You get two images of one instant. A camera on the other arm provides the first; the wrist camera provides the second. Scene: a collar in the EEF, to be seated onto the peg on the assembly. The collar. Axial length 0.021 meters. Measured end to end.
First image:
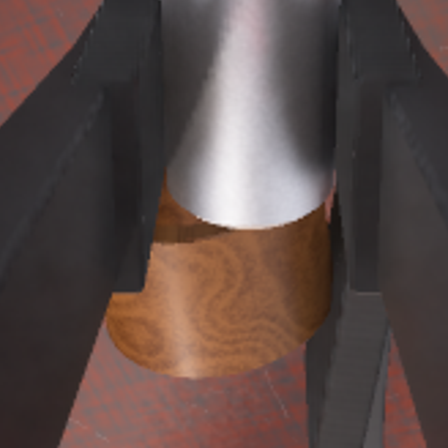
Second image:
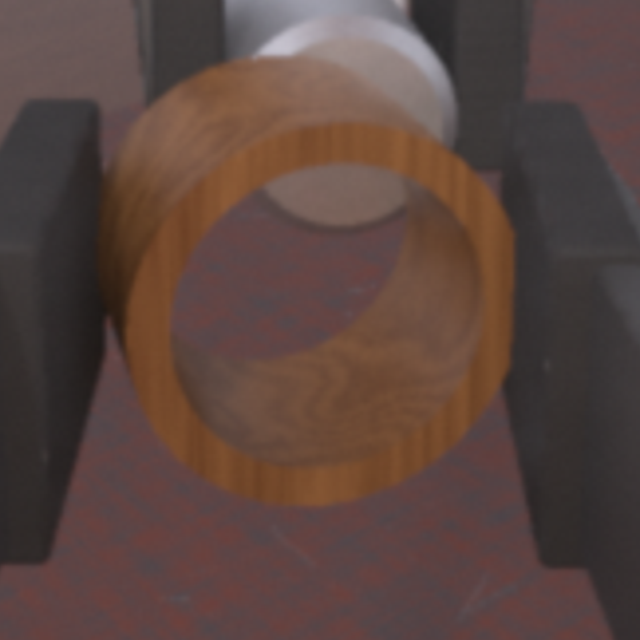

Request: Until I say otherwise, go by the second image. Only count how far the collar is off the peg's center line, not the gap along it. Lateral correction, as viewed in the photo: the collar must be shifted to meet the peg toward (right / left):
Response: Right
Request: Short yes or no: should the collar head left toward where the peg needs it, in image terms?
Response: No
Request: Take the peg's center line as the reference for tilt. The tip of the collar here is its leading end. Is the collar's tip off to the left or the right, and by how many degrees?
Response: The left, 7°
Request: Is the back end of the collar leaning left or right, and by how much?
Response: Right, 7°
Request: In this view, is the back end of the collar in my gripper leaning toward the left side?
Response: No
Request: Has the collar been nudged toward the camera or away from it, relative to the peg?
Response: Away from it
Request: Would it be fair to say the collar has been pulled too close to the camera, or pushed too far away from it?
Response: pushed
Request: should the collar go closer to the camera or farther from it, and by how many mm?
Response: closer to the camera, 5 mm
